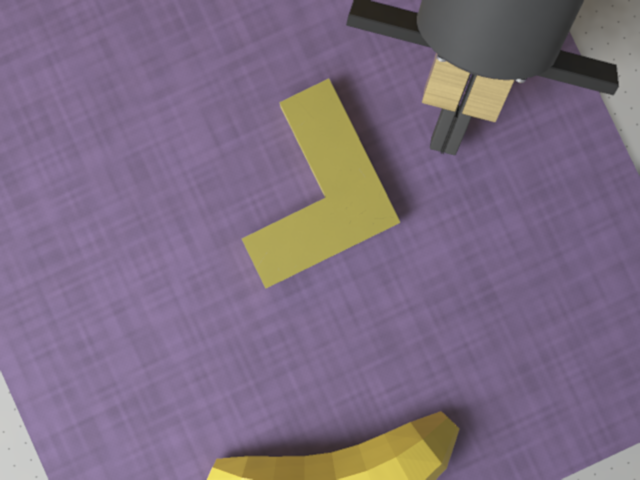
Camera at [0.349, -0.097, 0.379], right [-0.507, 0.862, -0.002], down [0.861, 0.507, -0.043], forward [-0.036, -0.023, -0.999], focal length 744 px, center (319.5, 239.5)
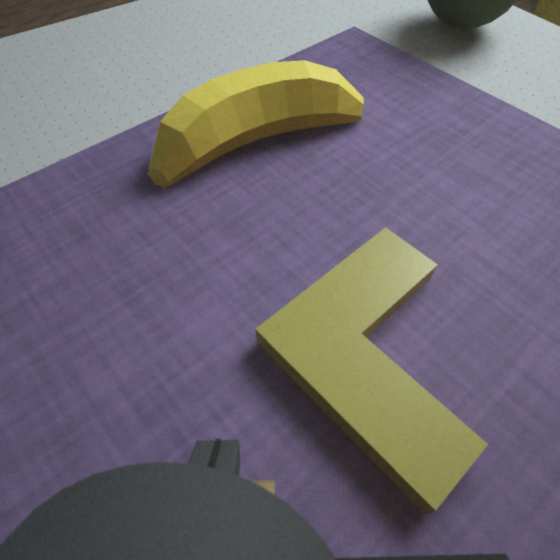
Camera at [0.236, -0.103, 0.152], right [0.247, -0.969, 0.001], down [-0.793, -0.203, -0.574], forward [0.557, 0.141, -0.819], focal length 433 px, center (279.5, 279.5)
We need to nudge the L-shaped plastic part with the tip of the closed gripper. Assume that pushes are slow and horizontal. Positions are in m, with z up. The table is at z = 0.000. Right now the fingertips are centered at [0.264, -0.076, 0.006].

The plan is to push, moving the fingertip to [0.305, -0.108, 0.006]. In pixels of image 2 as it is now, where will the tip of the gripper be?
[341, 363]

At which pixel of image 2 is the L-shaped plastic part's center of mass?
[365, 345]

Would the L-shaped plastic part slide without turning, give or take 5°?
Yes.
